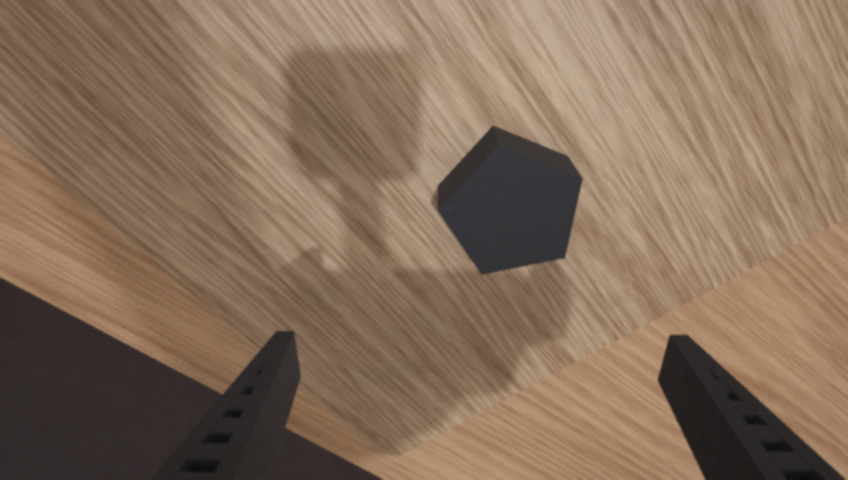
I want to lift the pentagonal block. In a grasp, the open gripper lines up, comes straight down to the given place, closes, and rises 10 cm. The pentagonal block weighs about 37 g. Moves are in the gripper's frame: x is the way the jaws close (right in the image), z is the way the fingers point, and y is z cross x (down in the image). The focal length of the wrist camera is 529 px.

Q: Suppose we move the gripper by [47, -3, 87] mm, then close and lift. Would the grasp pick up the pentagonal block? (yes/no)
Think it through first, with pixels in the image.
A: Open fingertips: [474, 194] and [703, 195]
Their height above the table: 12 mm
Way in: a finger hits the pentagonal block at [467, 188].
Answer: no
